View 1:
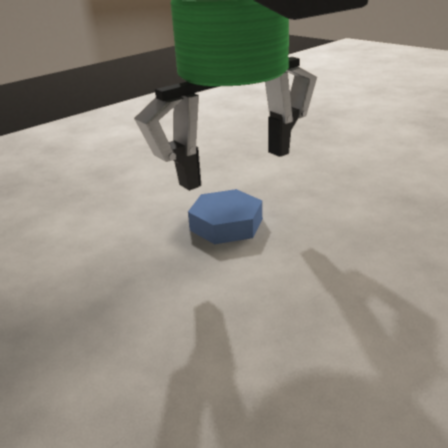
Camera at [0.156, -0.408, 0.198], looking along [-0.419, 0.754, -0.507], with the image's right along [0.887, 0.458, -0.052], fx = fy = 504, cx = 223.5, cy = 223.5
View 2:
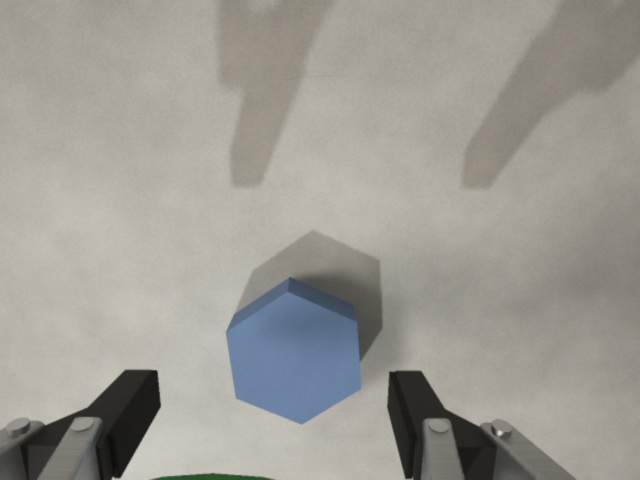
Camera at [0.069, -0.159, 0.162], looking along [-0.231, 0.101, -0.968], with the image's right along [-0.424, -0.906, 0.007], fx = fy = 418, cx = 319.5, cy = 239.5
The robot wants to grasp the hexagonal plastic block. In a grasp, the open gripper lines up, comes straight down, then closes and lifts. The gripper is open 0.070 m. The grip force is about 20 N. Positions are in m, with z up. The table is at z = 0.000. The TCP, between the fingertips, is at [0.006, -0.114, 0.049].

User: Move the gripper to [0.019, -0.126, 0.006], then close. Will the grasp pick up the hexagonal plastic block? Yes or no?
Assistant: No
